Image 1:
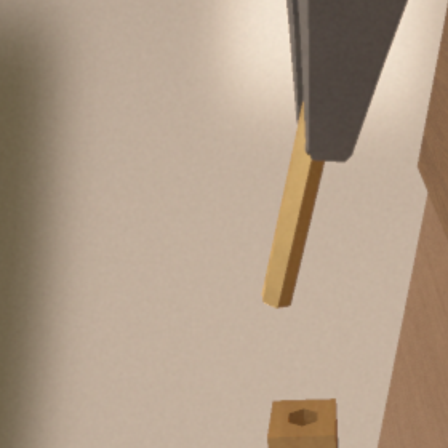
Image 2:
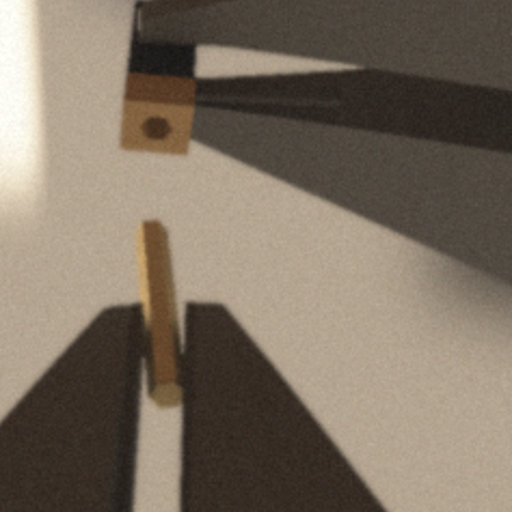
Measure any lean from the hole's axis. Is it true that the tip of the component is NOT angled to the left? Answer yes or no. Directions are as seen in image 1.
no
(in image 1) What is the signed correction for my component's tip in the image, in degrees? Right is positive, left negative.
15.3°
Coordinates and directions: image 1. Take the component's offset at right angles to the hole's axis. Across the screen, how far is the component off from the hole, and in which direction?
2 mm to the left
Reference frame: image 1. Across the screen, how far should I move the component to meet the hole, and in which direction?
2 mm to the right
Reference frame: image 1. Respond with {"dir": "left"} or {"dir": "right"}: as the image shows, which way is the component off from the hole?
{"dir": "left"}
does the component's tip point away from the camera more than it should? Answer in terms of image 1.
yes
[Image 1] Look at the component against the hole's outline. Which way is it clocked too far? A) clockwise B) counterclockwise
B
